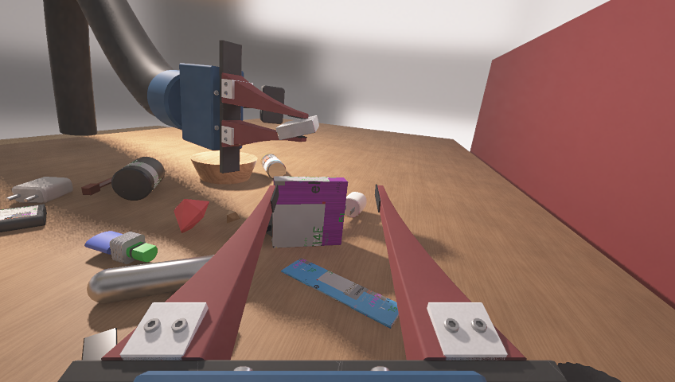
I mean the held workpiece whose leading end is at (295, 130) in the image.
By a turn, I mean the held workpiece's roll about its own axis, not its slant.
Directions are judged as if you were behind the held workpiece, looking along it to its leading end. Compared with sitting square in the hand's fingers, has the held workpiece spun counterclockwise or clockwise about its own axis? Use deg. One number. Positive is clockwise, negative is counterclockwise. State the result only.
19
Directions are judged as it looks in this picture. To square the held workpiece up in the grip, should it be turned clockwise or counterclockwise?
Clockwise
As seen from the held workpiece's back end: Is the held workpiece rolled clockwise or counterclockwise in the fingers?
Clockwise
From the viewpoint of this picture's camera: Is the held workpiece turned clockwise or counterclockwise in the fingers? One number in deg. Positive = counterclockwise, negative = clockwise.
19
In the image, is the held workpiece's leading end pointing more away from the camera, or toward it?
Toward
